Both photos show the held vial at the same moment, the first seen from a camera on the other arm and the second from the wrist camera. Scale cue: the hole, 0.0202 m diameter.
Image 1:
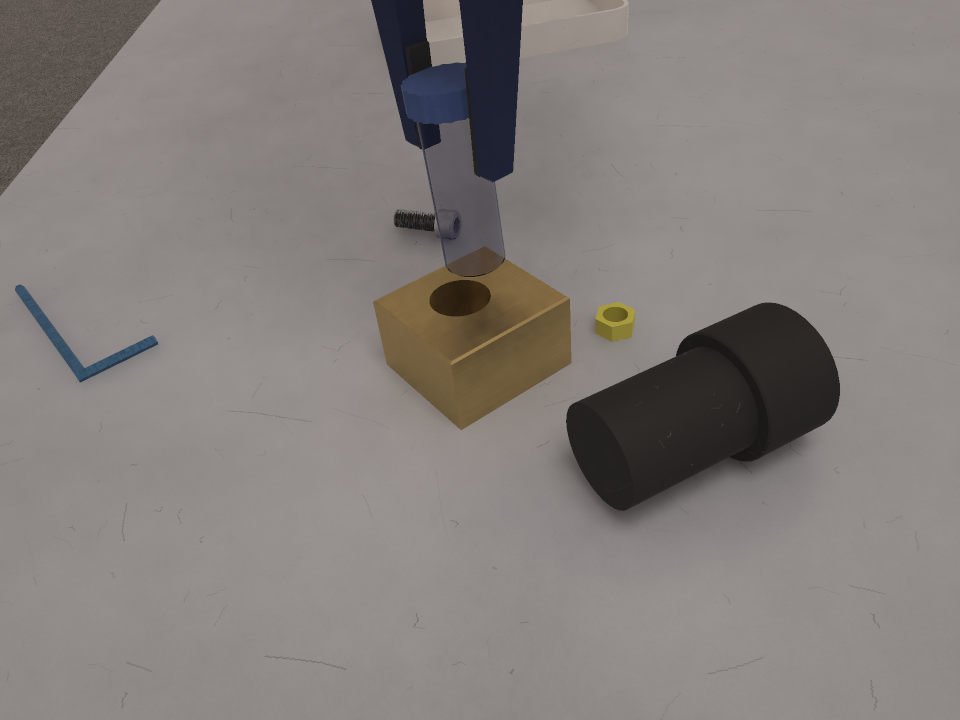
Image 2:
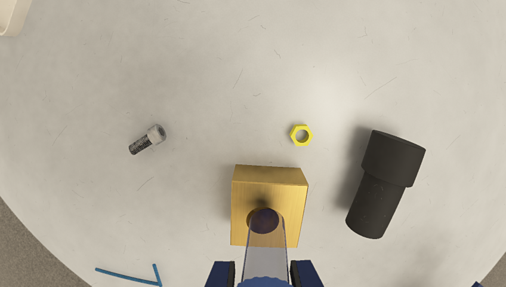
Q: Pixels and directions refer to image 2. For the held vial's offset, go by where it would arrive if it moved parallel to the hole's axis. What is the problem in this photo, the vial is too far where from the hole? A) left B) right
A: B

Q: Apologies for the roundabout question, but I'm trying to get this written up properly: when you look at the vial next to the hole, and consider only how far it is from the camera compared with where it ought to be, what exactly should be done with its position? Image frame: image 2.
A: Move it farther from the camera

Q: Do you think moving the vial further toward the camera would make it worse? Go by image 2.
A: Yes

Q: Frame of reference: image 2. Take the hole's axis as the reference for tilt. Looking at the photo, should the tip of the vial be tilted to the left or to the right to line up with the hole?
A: To the left.

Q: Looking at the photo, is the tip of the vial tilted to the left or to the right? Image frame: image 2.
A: To the right.
